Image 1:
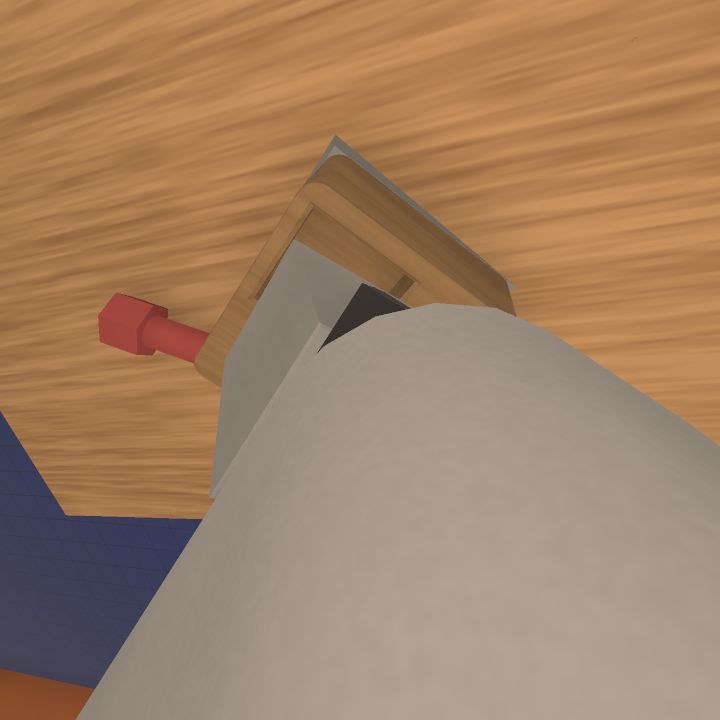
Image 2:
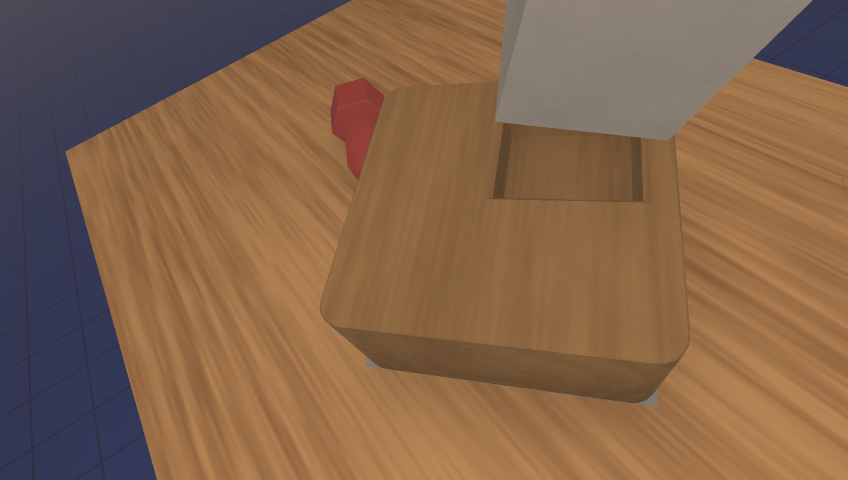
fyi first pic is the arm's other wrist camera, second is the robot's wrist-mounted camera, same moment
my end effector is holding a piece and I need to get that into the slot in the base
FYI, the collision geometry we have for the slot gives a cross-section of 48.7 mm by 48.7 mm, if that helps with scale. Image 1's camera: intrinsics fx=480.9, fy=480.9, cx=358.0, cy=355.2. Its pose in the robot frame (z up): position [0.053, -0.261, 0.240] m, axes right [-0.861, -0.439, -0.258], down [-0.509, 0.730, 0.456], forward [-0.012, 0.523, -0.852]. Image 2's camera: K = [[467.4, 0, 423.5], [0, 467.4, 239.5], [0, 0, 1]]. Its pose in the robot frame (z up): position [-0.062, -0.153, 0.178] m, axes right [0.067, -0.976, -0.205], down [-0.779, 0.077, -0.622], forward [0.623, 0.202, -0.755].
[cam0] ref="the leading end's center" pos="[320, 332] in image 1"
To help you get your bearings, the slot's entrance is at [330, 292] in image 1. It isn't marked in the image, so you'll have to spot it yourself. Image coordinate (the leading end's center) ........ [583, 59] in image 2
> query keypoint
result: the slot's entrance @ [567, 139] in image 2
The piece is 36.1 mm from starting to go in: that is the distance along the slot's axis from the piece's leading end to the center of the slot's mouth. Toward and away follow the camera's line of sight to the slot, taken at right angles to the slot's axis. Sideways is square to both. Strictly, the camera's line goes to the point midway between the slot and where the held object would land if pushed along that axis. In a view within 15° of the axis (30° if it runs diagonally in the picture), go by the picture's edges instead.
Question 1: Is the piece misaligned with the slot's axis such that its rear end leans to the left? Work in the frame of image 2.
No

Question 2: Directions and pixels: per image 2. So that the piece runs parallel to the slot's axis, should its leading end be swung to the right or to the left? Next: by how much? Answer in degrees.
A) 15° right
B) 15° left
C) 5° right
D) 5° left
A

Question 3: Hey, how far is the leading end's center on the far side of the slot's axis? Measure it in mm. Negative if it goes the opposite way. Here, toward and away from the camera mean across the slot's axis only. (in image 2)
-1

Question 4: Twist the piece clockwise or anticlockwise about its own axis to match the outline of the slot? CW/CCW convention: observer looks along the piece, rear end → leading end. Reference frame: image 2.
Clockwise

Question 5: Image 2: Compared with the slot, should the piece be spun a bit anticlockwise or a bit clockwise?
clockwise

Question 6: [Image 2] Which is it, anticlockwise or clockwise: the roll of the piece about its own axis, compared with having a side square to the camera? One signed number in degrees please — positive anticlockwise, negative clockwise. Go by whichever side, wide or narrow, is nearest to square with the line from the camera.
20

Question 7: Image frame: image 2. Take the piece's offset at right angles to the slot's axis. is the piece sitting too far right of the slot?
yes

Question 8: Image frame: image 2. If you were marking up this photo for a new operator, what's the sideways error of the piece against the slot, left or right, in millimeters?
Right, 4 mm

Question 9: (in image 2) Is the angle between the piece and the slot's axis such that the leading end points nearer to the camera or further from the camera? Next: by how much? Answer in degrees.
Further, 12°

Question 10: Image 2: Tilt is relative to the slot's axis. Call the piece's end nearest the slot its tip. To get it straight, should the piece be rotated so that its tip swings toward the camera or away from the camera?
Toward the camera

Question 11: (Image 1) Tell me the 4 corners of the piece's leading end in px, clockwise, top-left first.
[294, 240], [410, 307], [341, 408], [227, 358]

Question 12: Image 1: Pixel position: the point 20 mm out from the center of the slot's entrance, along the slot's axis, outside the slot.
[320, 315]

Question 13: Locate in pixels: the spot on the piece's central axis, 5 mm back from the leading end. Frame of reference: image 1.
[321, 338]

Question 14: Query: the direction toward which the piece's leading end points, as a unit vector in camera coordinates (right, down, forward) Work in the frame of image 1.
[-0.19, -0.46, 0.87]

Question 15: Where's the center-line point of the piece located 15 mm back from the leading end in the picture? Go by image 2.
[601, 21]

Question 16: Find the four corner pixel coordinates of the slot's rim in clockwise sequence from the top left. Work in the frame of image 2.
[506, 93], [640, 87], [644, 197], [492, 194]

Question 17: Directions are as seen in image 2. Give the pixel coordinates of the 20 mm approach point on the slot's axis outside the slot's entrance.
[569, 98]

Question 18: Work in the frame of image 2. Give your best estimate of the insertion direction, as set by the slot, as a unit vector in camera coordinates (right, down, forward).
[0.24, 0.50, 0.84]

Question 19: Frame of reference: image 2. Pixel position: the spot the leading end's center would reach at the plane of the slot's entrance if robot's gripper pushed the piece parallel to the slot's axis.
[578, 142]

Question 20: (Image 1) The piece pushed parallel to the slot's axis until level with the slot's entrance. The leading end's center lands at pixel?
[337, 287]
